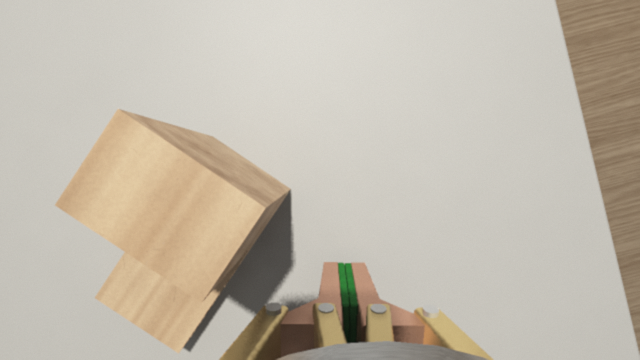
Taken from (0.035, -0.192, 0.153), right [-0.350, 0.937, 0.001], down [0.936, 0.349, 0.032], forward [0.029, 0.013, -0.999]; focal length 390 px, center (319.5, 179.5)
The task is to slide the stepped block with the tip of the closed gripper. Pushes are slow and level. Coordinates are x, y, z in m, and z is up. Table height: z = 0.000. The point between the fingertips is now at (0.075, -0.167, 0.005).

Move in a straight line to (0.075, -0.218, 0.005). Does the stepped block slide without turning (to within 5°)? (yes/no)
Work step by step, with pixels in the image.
The push goes from (343, 287) to (217, 242).
In the image, it goes mostly left.
The center of mass is at (199, 216). Projected to the push's height, it's at (219, 208).
The push's line passes below the center of mass.
Pushing left, below the center of mass, turns it clockwise.
Answer: no

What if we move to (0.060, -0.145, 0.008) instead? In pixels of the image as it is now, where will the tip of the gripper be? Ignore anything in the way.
(414, 272)

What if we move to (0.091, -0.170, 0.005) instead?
(321, 322)
